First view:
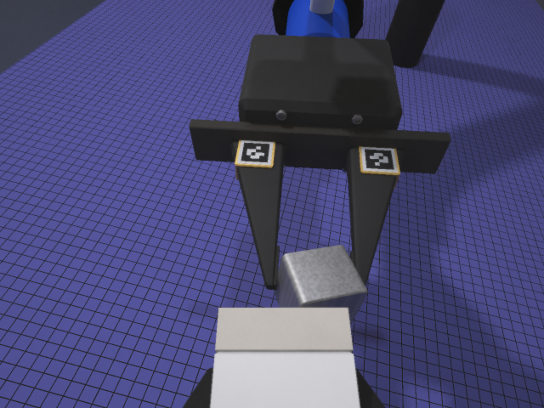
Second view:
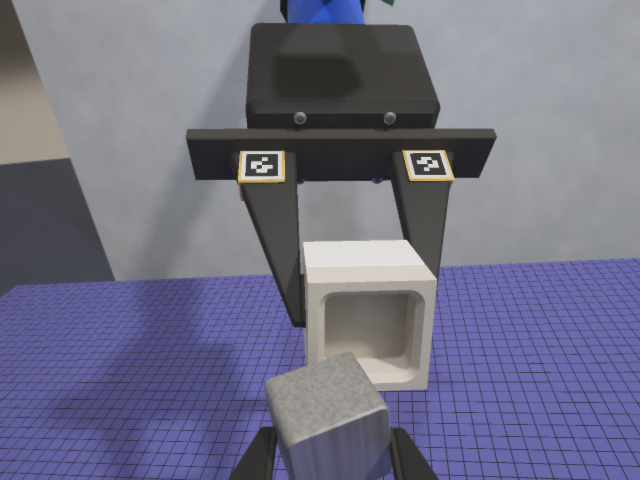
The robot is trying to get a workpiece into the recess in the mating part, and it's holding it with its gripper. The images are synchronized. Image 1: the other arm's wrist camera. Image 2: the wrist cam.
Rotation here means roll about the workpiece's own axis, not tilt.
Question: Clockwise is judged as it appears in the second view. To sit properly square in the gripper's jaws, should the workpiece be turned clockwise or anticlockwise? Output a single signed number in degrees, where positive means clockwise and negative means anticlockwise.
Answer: 7
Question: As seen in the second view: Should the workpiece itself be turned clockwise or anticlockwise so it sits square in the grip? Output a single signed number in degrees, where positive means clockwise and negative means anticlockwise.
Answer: 7
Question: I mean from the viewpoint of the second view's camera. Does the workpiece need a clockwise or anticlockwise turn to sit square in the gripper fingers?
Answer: clockwise
